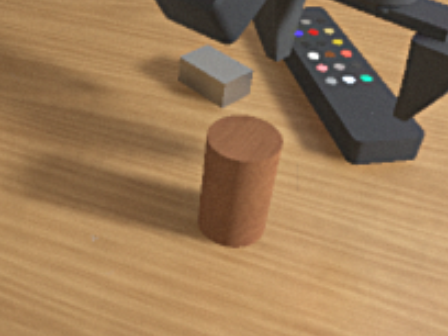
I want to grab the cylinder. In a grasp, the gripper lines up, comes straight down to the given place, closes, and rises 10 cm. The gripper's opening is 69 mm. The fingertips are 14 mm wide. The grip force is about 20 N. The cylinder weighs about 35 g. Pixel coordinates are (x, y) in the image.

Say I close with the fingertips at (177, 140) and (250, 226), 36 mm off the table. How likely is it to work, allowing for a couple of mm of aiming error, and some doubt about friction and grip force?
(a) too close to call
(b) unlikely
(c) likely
a
